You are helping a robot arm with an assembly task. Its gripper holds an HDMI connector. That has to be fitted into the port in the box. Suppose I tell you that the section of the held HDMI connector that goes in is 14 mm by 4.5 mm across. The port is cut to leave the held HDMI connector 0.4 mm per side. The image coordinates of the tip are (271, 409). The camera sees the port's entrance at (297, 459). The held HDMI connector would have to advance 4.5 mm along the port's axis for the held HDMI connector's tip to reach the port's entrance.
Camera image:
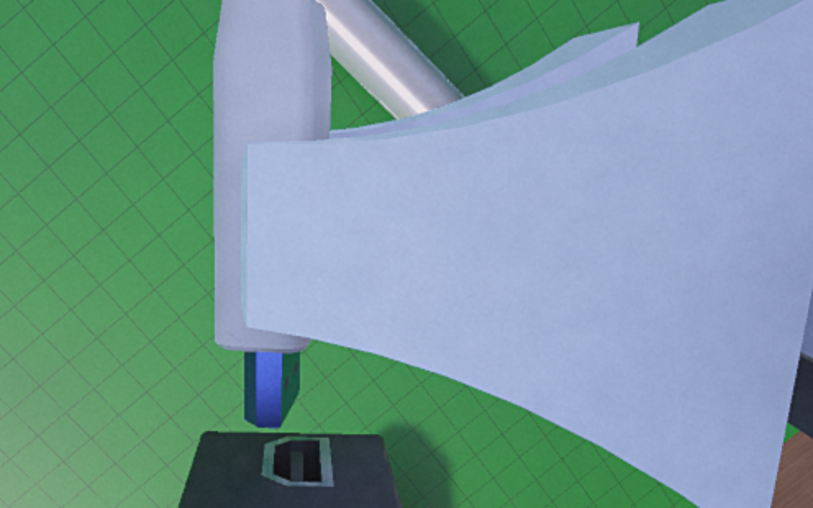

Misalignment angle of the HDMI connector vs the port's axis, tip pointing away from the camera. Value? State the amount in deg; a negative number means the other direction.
1
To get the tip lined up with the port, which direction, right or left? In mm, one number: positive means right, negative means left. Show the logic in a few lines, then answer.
Tip at (271, 409), port at (297, 459)
Gap along the axis ≈ 4.5 mm
Pushed straight in, it lands at (270, 446)
Its miss has a component of 26.4 px left
Scale that way ≈ 8.69 px/mm
Offset = 26.4 / 8.69 = 3.0 mm
Answer: 3.0
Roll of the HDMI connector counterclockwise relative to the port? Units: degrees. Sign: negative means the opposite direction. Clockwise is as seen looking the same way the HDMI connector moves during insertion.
-8
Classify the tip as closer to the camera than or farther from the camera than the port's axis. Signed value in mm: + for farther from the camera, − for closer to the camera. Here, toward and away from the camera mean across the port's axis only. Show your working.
Tip at (271, 409), port at (297, 459)
Gap along the axis ≈ 4.5 mm
Pushed straight in, it lands at (270, 446)
Its miss has a component of 12.9 px farther from the camera
Scale that way ≈ 2.72 px/mm
Offset = 12.9 / 2.72 = 4.7 mm
Answer: 4.7
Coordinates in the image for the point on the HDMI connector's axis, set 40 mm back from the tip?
(276, 38)
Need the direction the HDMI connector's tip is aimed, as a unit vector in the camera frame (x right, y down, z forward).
[-0.01, 0.95, 0.32]
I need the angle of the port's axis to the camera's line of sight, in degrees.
71 deg
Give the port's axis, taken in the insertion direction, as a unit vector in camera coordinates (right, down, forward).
[-0.01, 0.95, 0.30]
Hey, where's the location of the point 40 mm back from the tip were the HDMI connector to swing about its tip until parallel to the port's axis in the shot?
(276, 39)
